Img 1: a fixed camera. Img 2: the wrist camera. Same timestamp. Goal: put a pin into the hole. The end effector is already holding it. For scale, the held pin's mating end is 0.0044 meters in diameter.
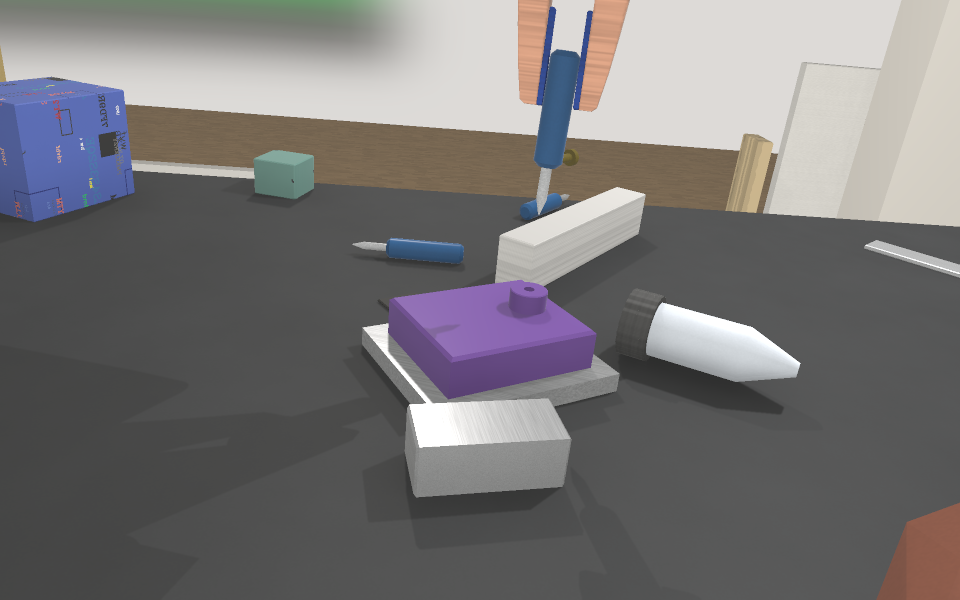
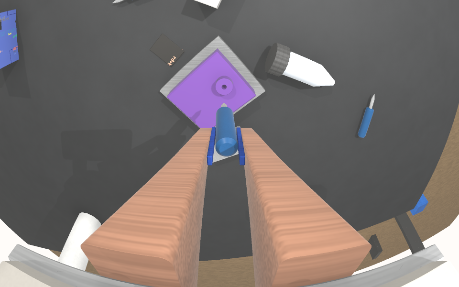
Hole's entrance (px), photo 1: (529, 289)
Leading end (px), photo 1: (538, 214)
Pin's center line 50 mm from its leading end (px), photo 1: (559, 90)
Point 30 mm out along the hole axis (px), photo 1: (537, 223)
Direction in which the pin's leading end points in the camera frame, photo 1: [-0.14, 0.93, 0.35]
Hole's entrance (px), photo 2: (224, 87)
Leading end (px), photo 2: (223, 103)
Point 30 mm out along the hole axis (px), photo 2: (223, 100)
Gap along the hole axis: 34.2 mm
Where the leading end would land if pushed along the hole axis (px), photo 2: (224, 87)
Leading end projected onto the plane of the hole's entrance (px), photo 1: (529, 289)
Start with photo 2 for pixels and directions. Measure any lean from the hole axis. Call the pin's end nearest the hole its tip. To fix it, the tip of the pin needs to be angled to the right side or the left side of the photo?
It needs to be angled to the right side.
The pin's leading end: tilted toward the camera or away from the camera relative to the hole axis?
Away
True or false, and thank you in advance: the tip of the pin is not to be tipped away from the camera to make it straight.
True
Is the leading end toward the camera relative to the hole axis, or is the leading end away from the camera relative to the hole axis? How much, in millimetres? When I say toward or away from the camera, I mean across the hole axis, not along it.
Away, 0.6 mm
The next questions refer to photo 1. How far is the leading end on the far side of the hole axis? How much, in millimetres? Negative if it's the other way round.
-0.6
